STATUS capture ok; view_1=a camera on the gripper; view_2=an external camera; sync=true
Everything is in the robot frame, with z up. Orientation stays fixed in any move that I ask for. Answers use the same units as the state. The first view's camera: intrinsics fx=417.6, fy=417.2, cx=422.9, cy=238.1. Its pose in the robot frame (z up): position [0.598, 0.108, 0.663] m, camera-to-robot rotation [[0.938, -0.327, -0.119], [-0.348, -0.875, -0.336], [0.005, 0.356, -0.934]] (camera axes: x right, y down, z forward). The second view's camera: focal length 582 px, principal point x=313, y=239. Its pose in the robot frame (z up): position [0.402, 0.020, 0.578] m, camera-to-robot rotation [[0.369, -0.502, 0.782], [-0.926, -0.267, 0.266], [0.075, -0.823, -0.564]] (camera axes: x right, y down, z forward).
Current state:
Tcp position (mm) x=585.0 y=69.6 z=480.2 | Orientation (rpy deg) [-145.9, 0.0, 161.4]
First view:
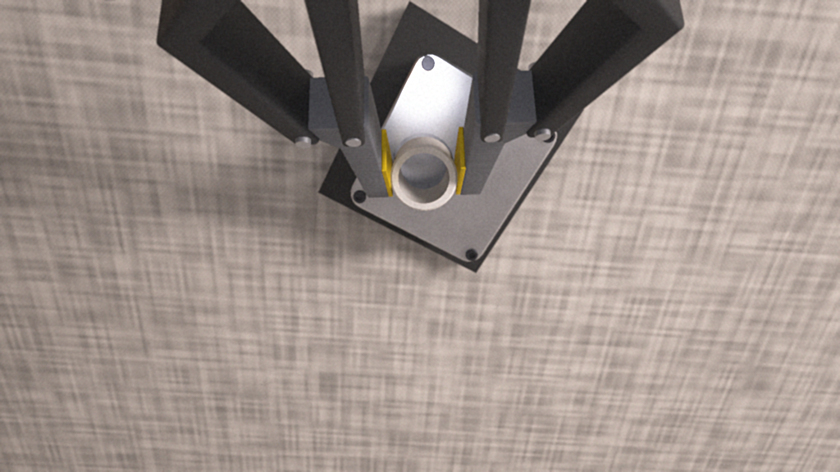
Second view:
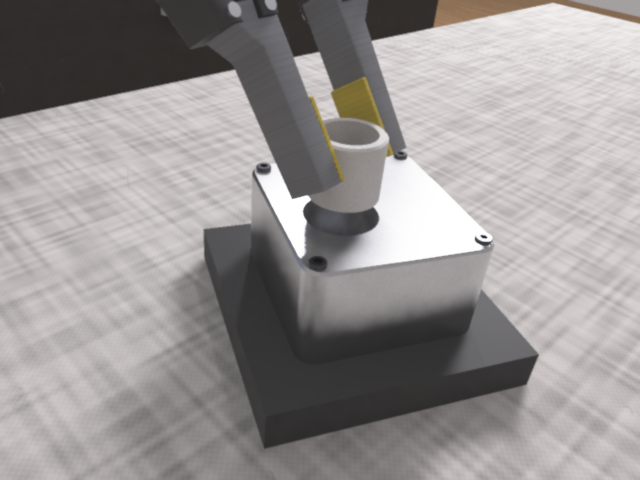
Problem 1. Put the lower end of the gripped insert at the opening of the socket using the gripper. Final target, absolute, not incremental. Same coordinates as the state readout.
x=584.5 y=69.3 z=471.3

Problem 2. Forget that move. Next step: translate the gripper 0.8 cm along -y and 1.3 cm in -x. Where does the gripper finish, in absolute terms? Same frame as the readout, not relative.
x=572.0 y=61.6 z=480.2
